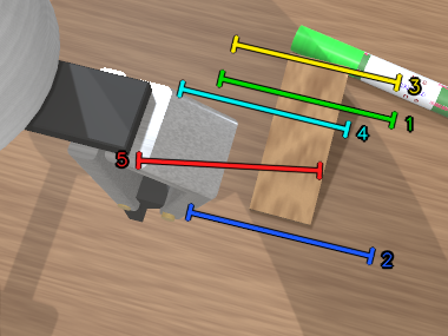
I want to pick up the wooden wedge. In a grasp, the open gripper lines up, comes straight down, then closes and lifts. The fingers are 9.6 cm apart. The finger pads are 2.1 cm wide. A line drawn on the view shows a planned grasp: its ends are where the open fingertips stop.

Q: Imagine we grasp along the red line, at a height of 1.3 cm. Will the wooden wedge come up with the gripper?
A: No.
